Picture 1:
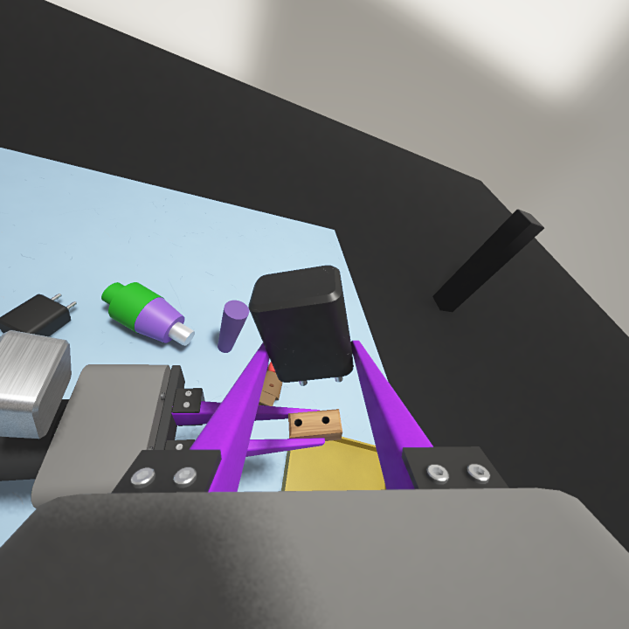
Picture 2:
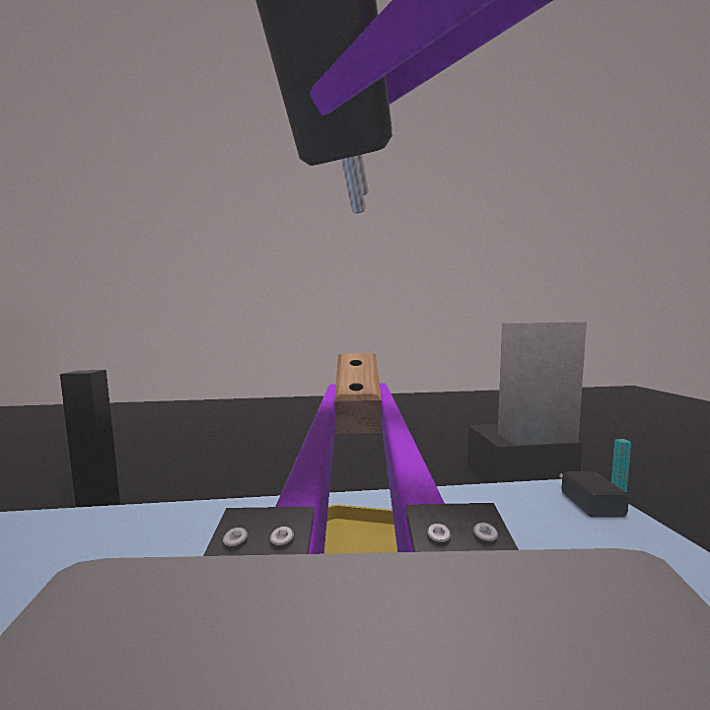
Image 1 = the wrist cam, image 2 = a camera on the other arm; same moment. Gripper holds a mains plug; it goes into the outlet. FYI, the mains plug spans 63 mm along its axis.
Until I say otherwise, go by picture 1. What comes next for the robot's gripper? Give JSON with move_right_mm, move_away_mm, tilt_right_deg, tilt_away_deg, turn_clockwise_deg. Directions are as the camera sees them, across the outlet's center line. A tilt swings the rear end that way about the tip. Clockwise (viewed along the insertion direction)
{"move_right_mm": -4.5, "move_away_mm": 2.2, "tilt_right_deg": 12, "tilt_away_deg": -10, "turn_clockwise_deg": -6}

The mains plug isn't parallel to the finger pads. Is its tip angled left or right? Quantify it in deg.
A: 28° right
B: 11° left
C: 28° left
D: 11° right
D
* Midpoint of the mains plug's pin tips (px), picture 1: [321, 381]
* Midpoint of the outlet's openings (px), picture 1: [312, 421]
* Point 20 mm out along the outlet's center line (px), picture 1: [312, 409]
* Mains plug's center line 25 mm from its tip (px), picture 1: [312, 349]
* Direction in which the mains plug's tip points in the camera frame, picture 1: [0.18, 0.74, 0.65]
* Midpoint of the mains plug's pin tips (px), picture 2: [361, 202]
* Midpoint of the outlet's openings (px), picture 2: [356, 374]
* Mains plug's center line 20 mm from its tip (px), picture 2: [347, 130]
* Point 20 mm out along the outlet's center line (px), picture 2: [355, 327]
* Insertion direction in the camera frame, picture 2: [0.02, 0.88, 0.48]
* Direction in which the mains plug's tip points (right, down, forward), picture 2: [0.21, 0.76, 0.62]
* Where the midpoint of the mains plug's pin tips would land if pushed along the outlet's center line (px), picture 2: [362, 368]
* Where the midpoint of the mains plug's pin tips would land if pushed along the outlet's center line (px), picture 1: [318, 424]
